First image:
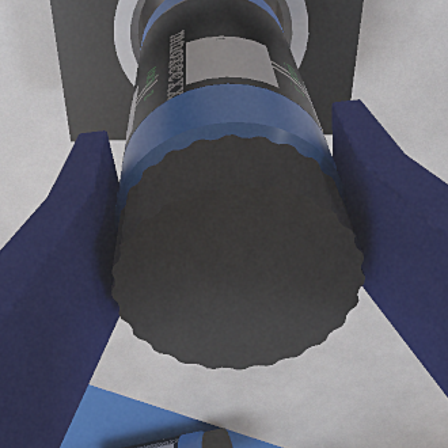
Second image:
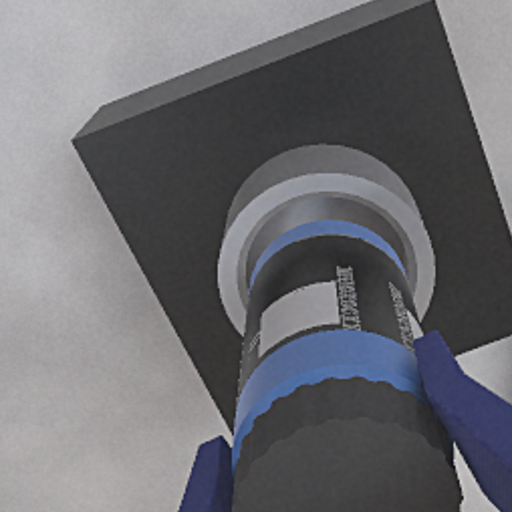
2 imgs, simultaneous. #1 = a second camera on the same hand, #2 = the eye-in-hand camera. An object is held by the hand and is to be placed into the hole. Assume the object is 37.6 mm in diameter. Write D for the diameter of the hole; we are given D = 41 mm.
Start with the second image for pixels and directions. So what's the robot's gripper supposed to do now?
It's lined up and straight, so slide it straight in.
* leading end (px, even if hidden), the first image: (213, 49)
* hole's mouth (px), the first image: (211, 36)
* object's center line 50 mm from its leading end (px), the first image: (224, 153)
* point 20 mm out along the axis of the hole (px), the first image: (214, 67)
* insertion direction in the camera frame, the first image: [-0.03, -0.49, 0.87]
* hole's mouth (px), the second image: (328, 277)
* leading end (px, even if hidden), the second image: (329, 290)
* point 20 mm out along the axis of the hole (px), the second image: (331, 312)
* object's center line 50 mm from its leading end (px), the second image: (338, 400)
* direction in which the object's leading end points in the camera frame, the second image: [-0.12, -0.42, 0.90]
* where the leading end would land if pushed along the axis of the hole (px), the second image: (327, 276)
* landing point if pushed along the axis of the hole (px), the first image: (211, 37)
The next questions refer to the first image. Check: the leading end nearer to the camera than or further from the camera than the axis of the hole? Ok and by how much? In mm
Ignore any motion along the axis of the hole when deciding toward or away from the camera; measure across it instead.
further, 0.2 mm
